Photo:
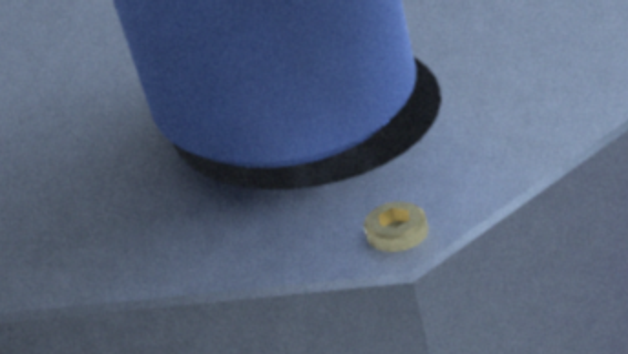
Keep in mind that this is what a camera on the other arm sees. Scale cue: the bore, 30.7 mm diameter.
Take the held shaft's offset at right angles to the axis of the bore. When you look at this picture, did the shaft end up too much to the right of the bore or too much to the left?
left

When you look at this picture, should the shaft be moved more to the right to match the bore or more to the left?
right

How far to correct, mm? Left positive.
-1.8 mm
